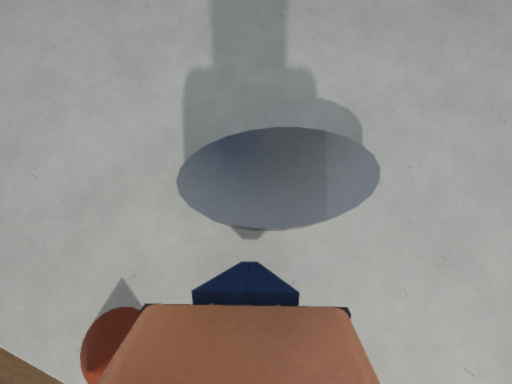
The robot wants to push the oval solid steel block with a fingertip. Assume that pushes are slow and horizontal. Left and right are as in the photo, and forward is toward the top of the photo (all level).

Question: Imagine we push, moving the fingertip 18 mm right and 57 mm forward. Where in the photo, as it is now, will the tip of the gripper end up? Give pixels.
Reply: (272, 191)

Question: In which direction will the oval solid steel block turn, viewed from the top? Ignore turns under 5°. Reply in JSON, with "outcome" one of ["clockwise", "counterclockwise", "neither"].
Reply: {"outcome": "neither"}

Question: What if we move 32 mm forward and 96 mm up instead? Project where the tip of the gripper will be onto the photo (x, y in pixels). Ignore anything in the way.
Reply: (238, 192)
